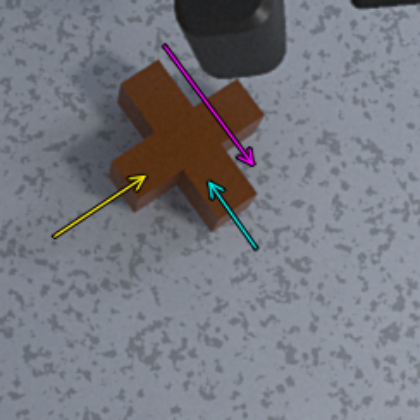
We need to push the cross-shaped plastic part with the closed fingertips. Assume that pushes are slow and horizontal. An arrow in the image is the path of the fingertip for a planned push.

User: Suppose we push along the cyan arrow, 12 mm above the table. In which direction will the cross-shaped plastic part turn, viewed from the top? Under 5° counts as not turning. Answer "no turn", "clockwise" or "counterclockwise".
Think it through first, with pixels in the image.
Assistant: The push goes from (255, 247) to (209, 182).
In the image, it goes mostly up.
The center of mass is at (185, 146).
The push's line passes through the center of mass.
Pushing up, through the center of mass, slides it with almost no turn.
Answer: no turn
